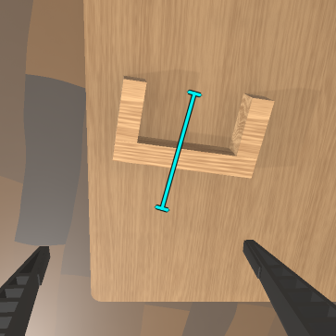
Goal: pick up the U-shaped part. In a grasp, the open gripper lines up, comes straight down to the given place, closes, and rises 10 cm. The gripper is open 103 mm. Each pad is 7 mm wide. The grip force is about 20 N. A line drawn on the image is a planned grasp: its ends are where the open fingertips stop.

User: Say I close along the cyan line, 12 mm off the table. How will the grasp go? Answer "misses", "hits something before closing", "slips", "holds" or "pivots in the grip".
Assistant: holds
